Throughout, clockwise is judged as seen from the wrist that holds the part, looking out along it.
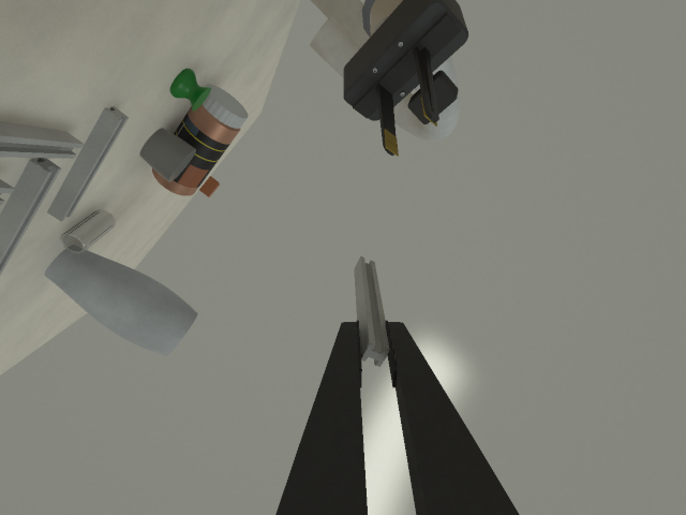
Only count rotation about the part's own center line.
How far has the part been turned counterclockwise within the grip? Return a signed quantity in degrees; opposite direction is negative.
-24
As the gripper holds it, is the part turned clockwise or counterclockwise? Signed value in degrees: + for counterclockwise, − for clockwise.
-24
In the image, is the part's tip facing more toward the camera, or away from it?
away
